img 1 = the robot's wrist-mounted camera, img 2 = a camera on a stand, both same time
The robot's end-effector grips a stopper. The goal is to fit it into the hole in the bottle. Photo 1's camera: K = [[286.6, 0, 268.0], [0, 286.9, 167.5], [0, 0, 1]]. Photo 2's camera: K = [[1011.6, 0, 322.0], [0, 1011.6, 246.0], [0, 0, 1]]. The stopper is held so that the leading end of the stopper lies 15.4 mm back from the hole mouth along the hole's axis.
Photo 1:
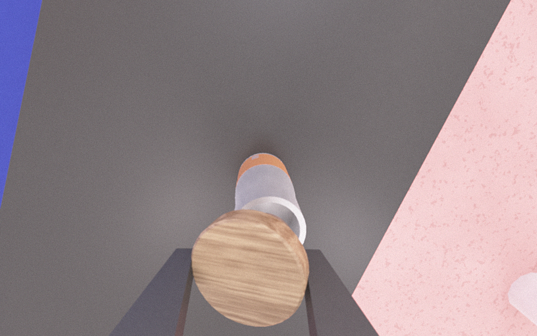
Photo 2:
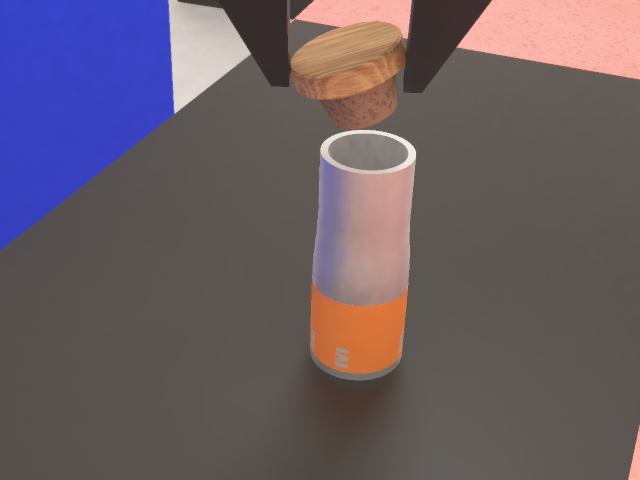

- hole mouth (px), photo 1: (269, 231)
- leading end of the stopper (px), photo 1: (266, 239)
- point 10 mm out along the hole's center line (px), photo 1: (270, 241)
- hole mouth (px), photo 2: (368, 151)
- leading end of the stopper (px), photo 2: (364, 112)
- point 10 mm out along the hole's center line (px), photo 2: (369, 129)
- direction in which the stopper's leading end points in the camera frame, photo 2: [0.30, 0.80, 0.52]
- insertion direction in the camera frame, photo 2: [-0.03, 0.84, 0.54]
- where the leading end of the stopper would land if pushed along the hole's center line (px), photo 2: (362, 146)
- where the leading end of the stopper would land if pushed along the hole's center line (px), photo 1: (265, 224)
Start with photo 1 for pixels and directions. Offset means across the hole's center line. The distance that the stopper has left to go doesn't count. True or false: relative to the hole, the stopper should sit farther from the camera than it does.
True
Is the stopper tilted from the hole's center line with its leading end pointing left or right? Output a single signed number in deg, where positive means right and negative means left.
19
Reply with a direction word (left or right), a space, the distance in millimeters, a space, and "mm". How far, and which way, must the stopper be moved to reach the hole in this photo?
right 2 mm
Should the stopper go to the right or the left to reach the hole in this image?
The right
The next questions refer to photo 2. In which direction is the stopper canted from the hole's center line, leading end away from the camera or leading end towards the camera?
away
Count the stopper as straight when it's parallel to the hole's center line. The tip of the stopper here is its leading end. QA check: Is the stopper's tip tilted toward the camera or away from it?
The tip is tilted 2° away from the camera.
